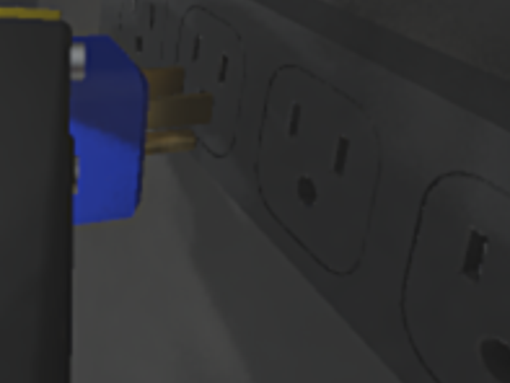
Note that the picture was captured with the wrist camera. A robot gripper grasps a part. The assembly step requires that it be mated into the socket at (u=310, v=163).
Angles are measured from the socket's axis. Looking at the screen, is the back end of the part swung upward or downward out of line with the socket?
downward
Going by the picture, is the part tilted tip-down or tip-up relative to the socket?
tip-up
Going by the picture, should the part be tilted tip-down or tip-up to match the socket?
tip-down
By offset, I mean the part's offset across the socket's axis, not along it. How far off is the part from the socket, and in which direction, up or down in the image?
10.6 mm up
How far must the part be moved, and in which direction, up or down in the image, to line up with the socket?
10.6 mm down
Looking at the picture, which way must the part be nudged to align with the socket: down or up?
Down
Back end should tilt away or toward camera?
toward
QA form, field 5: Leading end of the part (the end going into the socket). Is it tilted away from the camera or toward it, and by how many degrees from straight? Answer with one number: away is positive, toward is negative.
-3°
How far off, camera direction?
18.8 mm too far from the camera.
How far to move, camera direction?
18.8 mm toward the camera.
